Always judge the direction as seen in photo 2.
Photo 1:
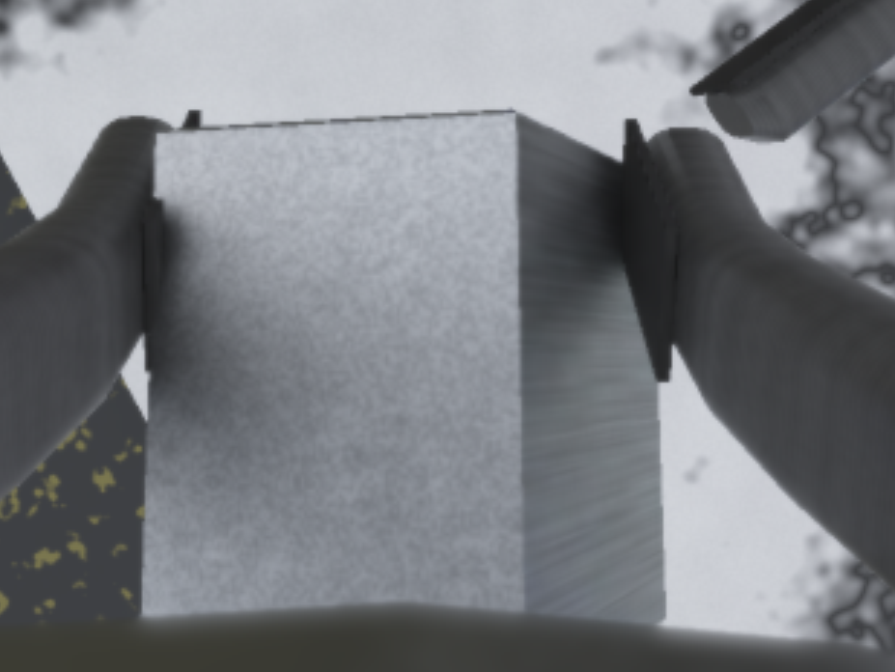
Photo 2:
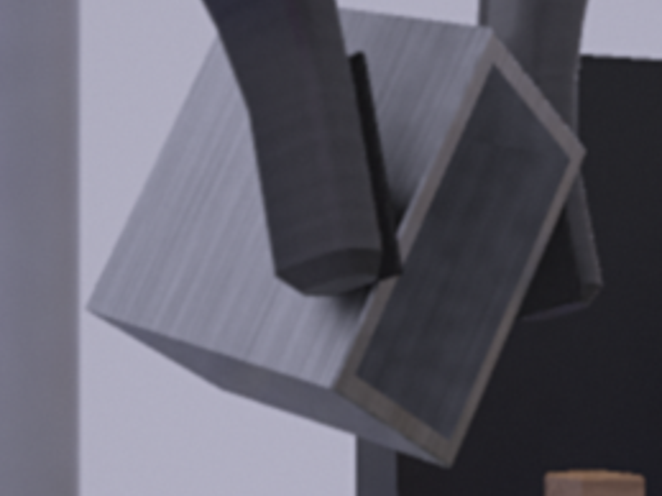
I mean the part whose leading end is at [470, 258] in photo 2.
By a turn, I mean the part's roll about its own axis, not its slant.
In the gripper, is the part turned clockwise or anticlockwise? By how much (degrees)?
Clockwise, 20.4°
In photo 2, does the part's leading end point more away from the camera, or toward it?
Toward
